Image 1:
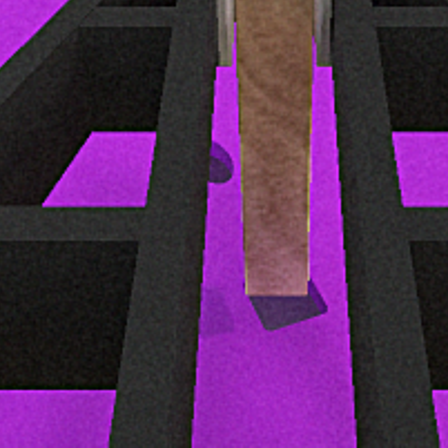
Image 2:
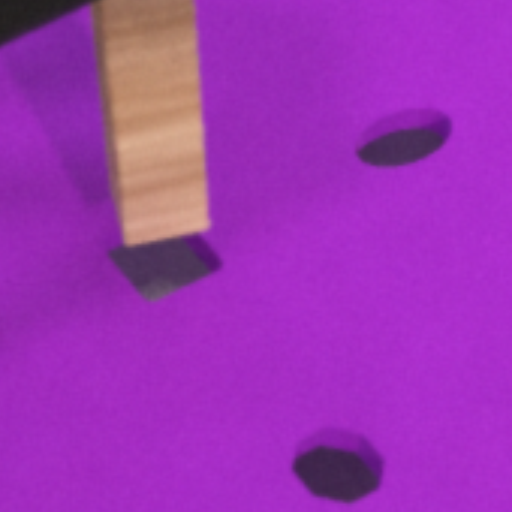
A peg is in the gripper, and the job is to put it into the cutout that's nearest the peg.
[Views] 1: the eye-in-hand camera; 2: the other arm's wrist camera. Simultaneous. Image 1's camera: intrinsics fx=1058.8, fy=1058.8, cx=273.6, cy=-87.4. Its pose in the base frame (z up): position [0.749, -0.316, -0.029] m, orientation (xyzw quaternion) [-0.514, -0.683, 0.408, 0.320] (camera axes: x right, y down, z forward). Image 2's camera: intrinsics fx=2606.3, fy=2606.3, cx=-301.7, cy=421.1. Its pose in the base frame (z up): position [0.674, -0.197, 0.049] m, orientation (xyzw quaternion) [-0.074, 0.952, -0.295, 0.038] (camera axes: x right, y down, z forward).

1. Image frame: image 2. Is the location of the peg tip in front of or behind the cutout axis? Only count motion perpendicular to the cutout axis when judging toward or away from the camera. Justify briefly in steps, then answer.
Image 2: bottom at [158, 205], cutout at [160, 252]
Image 1: bottom at [276, 268], cutout at [284, 296]
Let g be the gap along the axis, d the offset away from image 2's camera, and s the offset to the right in image 2
s ≈ -0.8 mm
In image 2 it looks 3.8 mm out along the axis: 0.63 g + 0.78 d = 3.8
In image 1 it looks -1.1 mm across the axis (right is positive): -0.95 d + 0.31 s = -1.1
Solving: g = 4.9 mm, d = 0.9 mm
Answer: behind

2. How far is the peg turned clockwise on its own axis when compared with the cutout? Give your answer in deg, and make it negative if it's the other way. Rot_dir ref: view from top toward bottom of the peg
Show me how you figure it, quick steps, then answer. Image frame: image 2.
Across its bottom, its midline runs from [117, 214] to [200, 197]
Matched to the cutout, that would run from [123, 226] to [194, 185]
So it's rolled about 23° clockwise
Answer: +23

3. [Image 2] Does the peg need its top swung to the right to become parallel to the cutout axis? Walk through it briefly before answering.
Bottom at [158, 205]
20 mm back along its center line: [144, 42]
If it were straight, that would be at [189, 40]
The difference has a component of 43.3 px to the left
At about 13.16 px/mm, that's 43.3 / 13.16 = 3.3 mm
Its top leans asin(3.3 / 20) = 9° that way, so its bottom points to the right
Answer: yes
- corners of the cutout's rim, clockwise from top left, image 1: [240, 281], [302, 263], [330, 311], [266, 332]
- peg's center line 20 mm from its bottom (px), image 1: [275, 152]
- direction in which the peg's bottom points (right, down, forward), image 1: [0.01, 0.80, 0.60]
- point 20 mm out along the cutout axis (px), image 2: [190, 94]
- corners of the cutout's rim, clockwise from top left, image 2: [94, 239], [172, 202], [227, 266], [148, 304]
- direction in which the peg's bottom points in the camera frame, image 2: [0.20, 0.56, 0.80]
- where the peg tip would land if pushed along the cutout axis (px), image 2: [152, 243]
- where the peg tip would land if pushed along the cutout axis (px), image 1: [275, 299]
